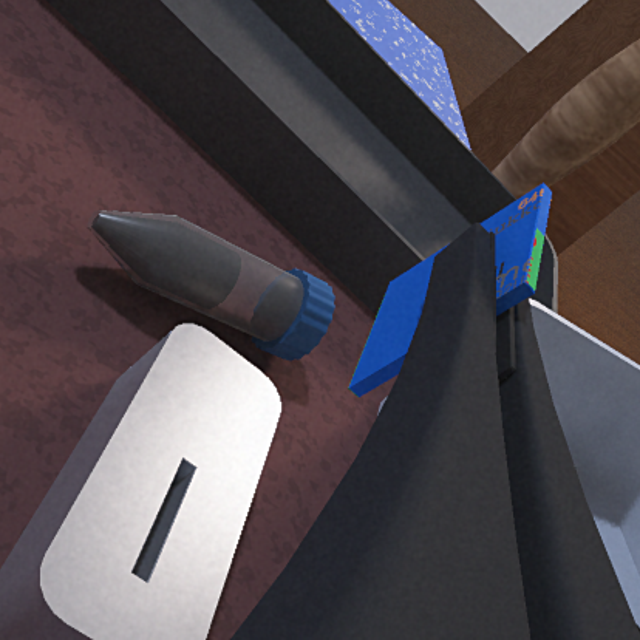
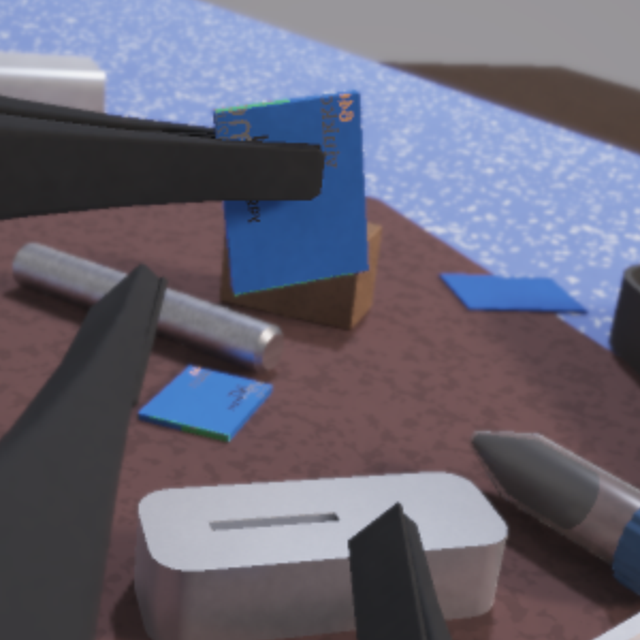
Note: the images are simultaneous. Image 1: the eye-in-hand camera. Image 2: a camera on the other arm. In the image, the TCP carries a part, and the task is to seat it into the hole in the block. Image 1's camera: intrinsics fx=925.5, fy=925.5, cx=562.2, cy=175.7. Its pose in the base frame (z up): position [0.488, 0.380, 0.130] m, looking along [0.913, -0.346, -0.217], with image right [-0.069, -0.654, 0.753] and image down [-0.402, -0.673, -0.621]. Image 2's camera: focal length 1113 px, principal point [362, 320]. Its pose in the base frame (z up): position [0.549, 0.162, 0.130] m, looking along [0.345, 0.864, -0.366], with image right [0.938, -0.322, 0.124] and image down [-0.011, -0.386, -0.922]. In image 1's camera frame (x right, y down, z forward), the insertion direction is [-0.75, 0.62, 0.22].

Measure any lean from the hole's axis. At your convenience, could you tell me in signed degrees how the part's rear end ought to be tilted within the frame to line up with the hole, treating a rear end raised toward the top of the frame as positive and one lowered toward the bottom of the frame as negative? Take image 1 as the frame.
+6°
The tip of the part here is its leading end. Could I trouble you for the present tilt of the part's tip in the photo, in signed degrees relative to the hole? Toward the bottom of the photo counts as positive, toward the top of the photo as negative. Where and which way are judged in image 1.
-6°
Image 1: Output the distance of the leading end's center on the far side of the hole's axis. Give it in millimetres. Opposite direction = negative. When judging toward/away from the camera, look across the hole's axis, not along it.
0
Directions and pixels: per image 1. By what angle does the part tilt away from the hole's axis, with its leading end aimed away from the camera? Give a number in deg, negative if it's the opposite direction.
9
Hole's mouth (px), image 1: [166, 515]
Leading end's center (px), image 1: [374, 336]
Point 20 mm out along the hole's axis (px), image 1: [251, 445]
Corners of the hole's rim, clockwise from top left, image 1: [183, 458], [196, 467], [147, 581], [132, 572]
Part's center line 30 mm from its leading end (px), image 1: [529, 240]
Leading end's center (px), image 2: [301, 281]
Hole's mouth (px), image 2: [275, 521]
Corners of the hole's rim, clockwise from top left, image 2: [209, 521], [335, 512], [339, 520], [212, 530]
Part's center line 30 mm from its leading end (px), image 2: [288, 112]
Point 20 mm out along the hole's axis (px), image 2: [285, 426]
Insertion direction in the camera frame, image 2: [-0.12, 0.92, 0.37]
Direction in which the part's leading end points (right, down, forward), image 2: [0.05, 0.89, 0.46]
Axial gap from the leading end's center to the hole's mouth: 48 mm
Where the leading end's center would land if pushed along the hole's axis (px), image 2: [275, 518]
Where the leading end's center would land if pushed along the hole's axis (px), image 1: [162, 511]
